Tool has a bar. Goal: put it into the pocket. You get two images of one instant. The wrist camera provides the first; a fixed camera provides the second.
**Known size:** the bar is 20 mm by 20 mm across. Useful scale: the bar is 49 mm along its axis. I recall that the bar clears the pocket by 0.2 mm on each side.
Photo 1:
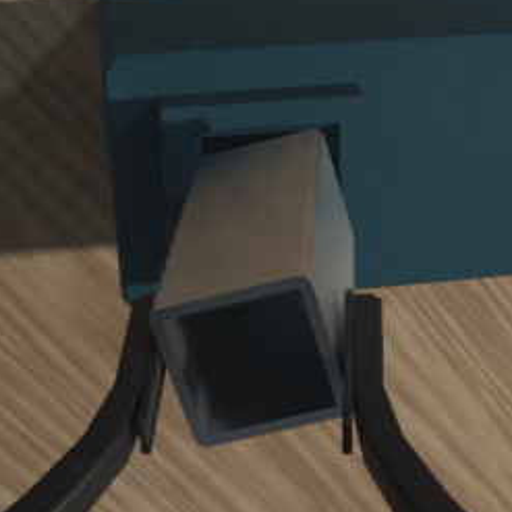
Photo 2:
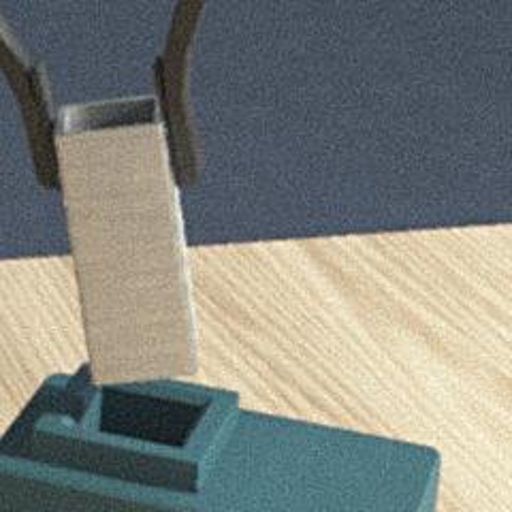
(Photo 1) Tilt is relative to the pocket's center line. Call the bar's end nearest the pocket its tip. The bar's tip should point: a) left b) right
a

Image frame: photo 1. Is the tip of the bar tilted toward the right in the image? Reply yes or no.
yes

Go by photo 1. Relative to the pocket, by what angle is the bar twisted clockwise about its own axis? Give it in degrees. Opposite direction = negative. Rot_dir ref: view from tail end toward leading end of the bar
-15

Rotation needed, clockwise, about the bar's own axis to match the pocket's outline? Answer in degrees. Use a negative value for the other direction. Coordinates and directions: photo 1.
15

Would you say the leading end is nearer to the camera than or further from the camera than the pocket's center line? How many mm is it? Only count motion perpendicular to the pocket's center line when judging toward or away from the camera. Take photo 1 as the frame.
2.7 mm nearer

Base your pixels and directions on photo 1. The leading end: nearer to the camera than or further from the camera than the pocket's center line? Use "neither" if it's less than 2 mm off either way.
nearer

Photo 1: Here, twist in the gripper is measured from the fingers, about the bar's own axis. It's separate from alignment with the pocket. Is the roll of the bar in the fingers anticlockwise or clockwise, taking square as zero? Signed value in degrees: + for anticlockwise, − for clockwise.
15
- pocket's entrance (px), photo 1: (267, 196)
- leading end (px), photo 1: (275, 202)
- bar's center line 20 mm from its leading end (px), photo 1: (267, 259)
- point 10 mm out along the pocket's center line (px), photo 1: (276, 221)
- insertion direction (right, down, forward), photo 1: [-0.20, -0.44, 0.88]
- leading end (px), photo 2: (145, 359)
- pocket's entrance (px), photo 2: (138, 409)
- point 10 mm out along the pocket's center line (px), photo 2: (141, 361)
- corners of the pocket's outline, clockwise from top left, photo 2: (102, 377), (204, 398), (176, 443), (70, 421)
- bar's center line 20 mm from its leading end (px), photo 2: (131, 260)
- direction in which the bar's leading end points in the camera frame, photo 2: [0.17, 0.96, 0.21]
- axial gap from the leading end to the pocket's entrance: 9.3 mm
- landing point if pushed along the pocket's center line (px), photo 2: (143, 403)
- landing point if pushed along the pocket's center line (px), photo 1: (267, 179)

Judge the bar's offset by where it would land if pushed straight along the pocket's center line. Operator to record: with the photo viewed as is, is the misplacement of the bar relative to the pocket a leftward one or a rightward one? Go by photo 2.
Rightward

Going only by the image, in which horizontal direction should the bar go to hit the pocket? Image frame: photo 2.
Leftward

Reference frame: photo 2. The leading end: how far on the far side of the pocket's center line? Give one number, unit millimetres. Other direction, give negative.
2.8

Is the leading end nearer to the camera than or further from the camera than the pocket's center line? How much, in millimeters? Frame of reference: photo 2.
2.8 mm further
